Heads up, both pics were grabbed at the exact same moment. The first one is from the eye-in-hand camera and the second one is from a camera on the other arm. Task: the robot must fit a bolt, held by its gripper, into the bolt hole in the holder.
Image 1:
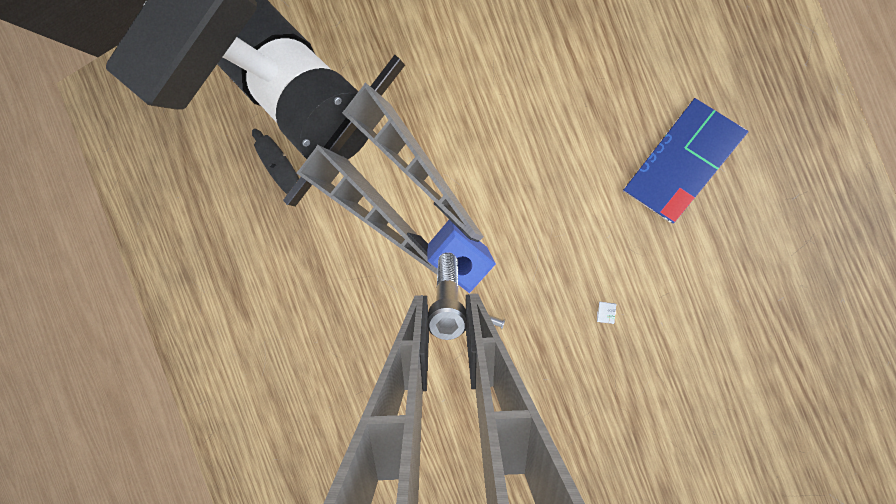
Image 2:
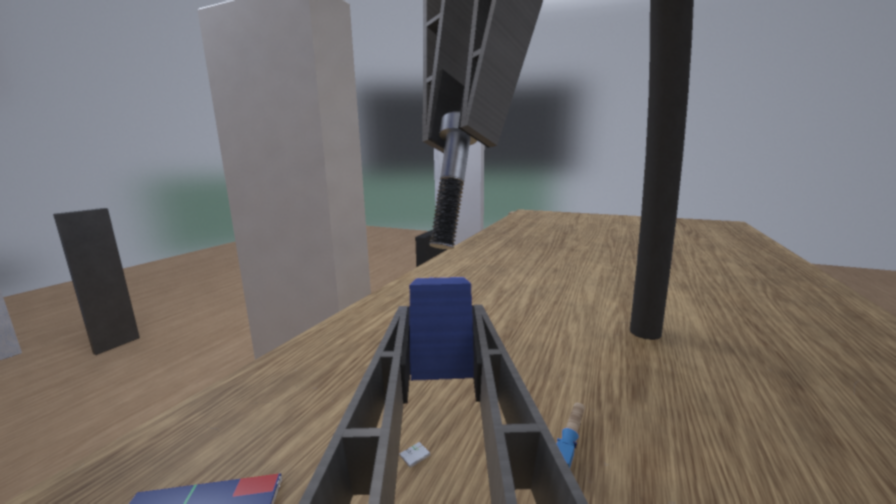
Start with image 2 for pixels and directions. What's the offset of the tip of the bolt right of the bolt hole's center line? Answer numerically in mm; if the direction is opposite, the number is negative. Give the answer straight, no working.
+0.3
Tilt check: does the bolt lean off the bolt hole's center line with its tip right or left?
left
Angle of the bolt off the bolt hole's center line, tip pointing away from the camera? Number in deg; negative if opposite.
-5
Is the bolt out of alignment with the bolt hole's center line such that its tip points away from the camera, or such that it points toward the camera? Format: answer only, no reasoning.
toward
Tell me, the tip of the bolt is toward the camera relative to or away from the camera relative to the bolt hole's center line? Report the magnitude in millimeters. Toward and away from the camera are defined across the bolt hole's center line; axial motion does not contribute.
11.1 mm toward
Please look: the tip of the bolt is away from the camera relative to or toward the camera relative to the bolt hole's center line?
toward
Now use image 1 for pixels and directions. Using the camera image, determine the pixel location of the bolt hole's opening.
(462, 265)
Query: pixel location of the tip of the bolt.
(447, 260)
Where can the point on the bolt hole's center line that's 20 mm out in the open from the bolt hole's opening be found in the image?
(465, 279)
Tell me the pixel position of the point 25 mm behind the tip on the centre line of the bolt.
(447, 287)
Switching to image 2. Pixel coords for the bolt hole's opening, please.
(441, 277)
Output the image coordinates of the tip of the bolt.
(441, 246)
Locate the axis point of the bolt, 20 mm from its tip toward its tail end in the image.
(449, 196)
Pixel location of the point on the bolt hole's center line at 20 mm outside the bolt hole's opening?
(440, 228)
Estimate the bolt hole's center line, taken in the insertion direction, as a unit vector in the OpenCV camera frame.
[0.02, 1.00, -0.08]
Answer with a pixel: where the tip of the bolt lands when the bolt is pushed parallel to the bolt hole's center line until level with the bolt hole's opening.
(442, 277)
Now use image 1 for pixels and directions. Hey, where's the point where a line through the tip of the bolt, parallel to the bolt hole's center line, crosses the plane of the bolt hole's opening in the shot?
(446, 253)
